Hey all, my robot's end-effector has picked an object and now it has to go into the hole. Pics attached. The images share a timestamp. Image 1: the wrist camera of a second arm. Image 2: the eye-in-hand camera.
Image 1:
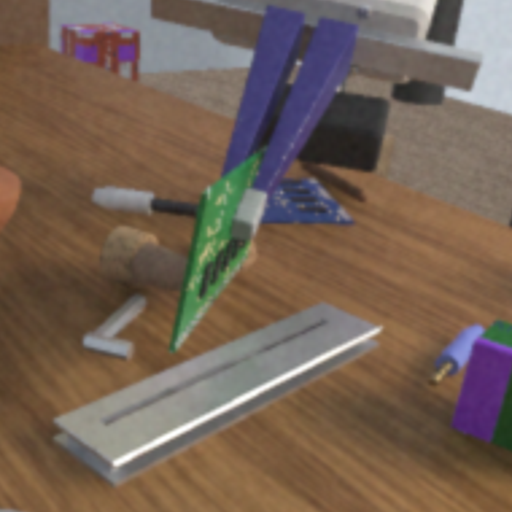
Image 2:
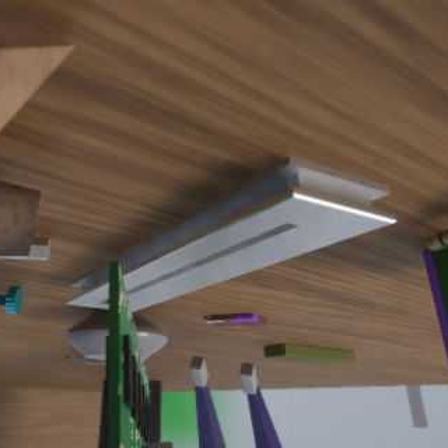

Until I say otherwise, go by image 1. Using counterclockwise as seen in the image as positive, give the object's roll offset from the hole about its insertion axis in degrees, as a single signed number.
30
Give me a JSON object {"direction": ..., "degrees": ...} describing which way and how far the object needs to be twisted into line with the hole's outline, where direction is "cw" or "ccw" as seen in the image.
{"direction": "cw", "degrees": 30}
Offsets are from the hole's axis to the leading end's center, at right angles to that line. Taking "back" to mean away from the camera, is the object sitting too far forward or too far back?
too far back
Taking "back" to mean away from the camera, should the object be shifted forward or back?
forward
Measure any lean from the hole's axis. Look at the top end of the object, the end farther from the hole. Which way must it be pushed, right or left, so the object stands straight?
Left
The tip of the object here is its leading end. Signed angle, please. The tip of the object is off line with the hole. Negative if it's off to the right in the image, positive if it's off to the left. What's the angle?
7°
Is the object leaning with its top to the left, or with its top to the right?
Top to the right
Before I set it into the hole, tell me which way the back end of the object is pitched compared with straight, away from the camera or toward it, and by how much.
Away from the camera by 6°
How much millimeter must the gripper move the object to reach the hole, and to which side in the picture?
6.1 mm to the right
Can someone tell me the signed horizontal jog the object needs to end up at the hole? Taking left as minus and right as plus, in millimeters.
+6.1 mm
